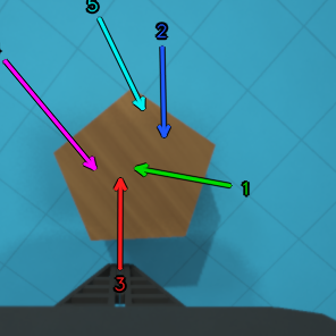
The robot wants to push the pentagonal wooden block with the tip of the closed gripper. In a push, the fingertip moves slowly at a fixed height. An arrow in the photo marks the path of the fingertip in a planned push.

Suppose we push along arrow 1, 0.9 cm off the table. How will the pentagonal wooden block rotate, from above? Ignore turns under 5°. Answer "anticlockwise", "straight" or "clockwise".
straight
